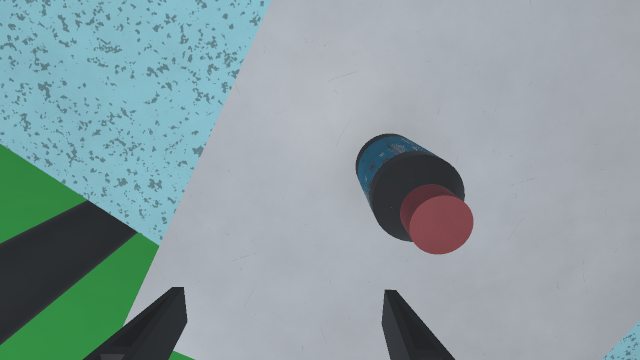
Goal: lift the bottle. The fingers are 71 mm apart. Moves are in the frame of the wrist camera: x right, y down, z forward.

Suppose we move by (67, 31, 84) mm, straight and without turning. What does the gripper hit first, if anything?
Nothing
